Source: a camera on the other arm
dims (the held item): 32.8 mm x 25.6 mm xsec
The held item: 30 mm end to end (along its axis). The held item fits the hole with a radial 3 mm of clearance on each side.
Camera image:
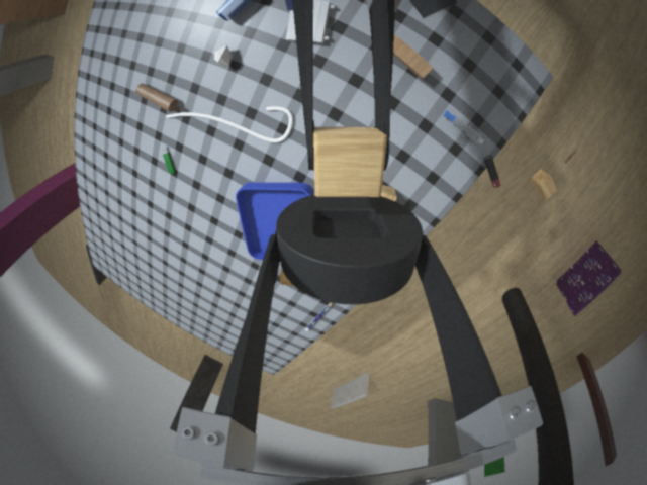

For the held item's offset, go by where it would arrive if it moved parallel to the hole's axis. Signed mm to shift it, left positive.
-2.3 mm
